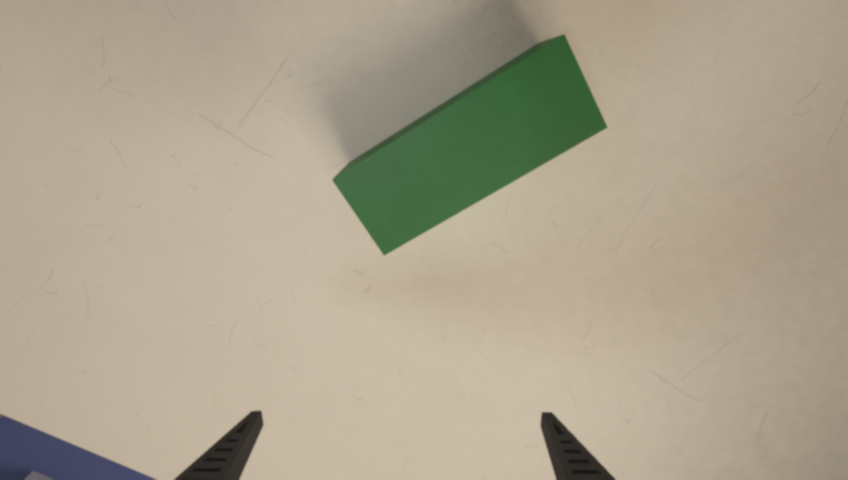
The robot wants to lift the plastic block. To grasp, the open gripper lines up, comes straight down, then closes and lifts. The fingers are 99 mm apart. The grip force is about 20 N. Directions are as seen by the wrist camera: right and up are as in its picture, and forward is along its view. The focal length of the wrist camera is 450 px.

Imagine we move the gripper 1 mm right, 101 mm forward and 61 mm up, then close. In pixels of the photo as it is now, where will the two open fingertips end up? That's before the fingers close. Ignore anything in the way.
[327, 244] and [498, 244]

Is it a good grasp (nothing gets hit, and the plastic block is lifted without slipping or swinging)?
No.

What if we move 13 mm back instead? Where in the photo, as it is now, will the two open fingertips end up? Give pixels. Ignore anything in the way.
[248, 433] and [551, 434]

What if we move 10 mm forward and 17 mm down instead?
[272, 451] and [534, 452]

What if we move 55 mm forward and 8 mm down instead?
[303, 390] and [511, 390]

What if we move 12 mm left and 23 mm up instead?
[227, 352] and [505, 353]

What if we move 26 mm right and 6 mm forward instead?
[338, 411] and [607, 412]

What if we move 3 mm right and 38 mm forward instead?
[299, 383] and [524, 384]

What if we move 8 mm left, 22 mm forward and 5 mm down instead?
[261, 408] and [506, 409]
